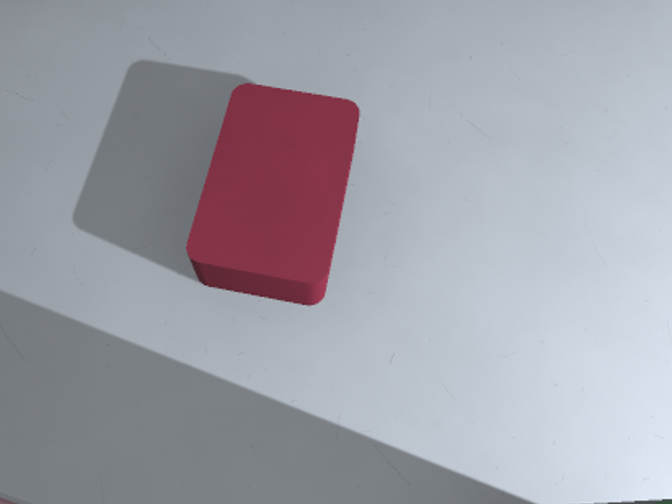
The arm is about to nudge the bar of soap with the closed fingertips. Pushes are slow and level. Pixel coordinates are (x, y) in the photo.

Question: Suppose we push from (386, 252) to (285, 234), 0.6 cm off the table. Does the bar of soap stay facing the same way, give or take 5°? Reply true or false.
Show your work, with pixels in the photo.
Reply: In the photo, it goes mostly left.
The center of mass is at (277, 192). Projected to the push's height, it's at (278, 200).
The push's line passes below the center of mass.
Pushing left, below the center of mass, turns it clockwise.
Answer: false
